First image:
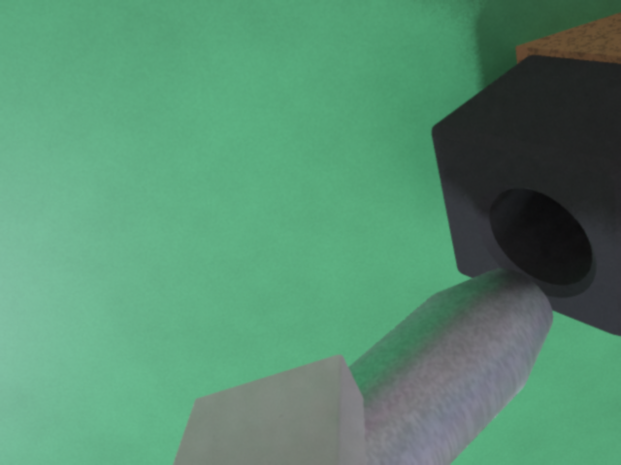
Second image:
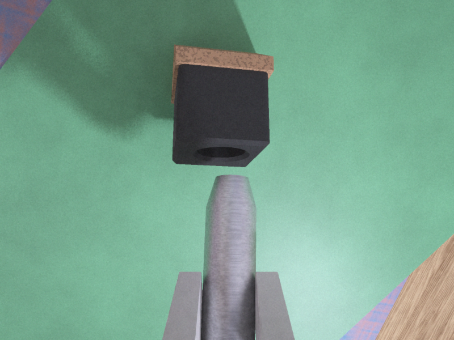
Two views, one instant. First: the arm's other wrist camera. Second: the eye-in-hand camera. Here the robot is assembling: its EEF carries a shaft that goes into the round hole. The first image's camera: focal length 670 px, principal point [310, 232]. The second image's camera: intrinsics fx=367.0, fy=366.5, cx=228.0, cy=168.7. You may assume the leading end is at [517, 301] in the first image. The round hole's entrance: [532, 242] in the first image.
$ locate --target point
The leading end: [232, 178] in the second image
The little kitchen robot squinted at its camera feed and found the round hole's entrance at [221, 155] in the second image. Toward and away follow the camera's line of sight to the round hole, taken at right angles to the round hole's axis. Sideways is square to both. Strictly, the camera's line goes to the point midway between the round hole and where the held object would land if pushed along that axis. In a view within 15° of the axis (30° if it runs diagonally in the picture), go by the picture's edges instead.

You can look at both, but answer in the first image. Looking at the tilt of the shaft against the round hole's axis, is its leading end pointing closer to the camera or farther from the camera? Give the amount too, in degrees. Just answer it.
Farther, 1°
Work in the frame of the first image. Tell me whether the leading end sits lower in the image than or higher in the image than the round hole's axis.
Lower
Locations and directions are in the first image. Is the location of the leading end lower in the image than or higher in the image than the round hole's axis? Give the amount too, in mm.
Lower, 6 mm
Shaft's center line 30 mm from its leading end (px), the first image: [410, 402]
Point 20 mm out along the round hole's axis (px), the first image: [469, 303]
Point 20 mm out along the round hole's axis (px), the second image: [221, 197]
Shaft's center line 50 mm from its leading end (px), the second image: [228, 295]
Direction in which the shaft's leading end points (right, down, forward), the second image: [0.03, -0.97, 0.23]
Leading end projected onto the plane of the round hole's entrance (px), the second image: [231, 153]
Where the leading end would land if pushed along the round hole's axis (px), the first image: [553, 266]
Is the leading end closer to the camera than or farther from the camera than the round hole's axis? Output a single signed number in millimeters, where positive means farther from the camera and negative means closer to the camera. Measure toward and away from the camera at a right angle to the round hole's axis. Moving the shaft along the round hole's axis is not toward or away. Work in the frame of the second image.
-3
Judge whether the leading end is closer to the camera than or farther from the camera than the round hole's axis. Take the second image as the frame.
Closer
